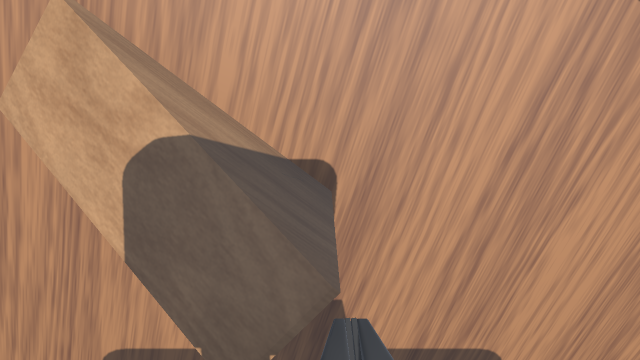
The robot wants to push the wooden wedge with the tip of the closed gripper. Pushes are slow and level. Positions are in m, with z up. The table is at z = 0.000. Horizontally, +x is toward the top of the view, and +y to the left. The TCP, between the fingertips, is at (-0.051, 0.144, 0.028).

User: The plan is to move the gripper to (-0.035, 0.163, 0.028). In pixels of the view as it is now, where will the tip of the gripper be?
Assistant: (273, 275)

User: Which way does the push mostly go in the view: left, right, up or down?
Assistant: left

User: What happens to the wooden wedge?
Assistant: It slides along with almost no turn.

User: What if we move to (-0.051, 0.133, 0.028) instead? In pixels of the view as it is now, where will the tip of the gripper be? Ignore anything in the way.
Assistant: (388, 324)

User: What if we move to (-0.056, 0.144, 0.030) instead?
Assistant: (350, 346)
